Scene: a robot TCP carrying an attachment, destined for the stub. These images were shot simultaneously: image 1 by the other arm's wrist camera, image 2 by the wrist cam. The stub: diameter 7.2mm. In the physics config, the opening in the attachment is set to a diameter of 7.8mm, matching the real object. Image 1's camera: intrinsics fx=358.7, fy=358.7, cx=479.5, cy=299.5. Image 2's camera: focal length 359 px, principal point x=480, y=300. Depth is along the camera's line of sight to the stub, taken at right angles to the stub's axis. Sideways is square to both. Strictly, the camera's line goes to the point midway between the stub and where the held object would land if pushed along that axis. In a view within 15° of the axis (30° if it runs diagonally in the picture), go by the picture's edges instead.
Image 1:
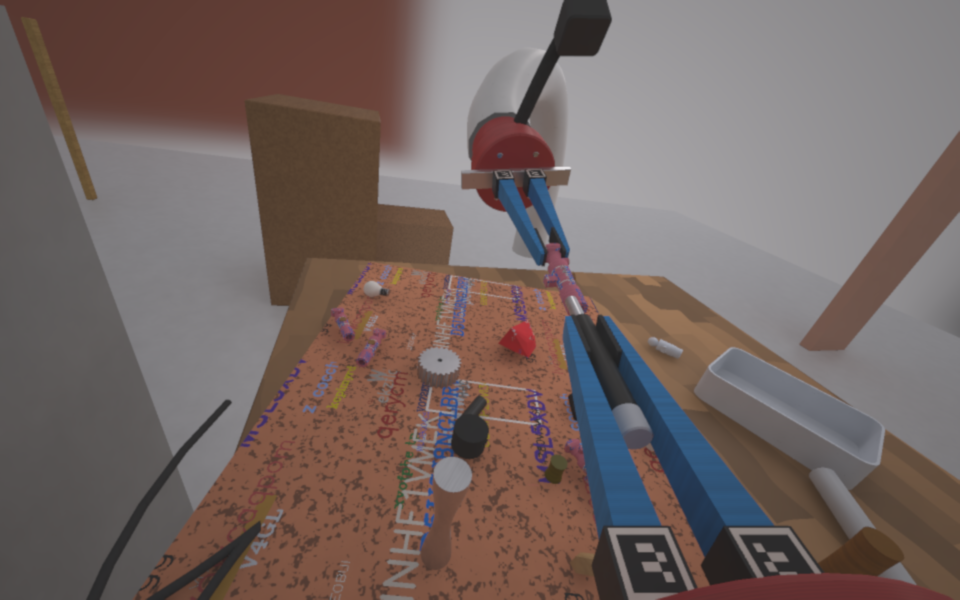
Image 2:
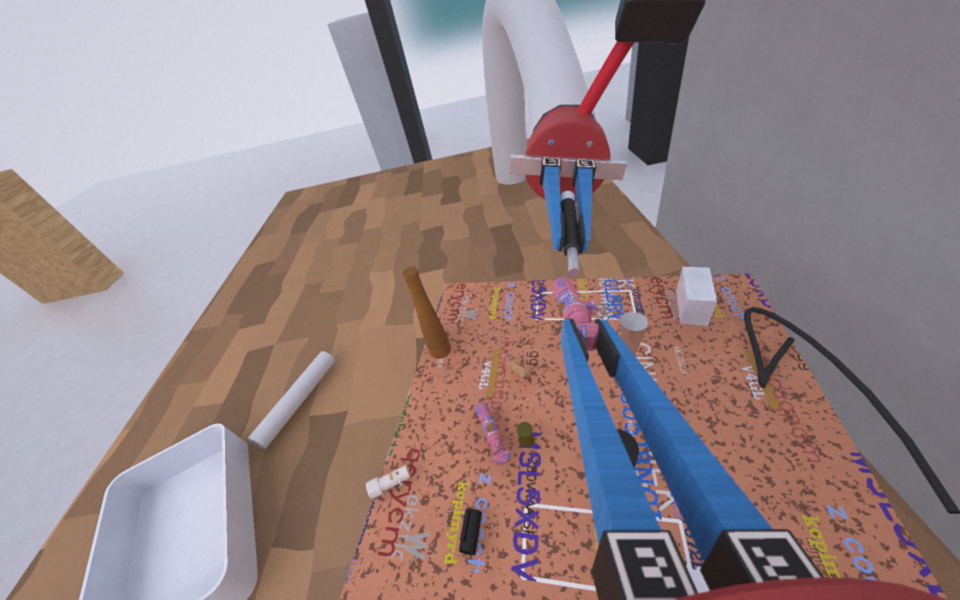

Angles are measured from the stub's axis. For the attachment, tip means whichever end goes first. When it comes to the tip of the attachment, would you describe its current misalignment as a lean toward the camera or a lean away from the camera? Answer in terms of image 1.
Away
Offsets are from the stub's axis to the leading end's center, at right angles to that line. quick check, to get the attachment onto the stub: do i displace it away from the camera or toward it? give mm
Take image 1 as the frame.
toward the camera, 11 mm
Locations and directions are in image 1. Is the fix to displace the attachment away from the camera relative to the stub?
No
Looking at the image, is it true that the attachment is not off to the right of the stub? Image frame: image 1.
No
